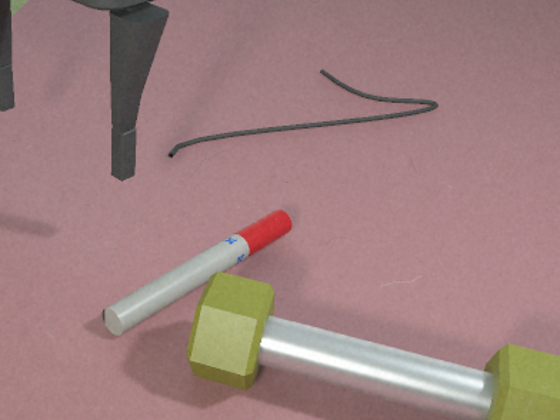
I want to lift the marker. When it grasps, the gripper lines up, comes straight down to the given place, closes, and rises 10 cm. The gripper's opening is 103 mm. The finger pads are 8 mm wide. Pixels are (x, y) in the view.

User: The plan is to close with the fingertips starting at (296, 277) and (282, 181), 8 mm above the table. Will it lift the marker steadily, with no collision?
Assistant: No.
